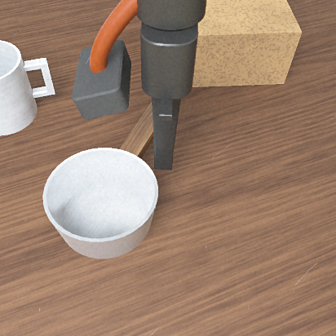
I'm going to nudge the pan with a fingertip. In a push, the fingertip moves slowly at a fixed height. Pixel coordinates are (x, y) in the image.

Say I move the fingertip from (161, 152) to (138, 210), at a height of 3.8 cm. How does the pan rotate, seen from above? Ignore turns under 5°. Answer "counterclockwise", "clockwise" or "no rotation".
clockwise
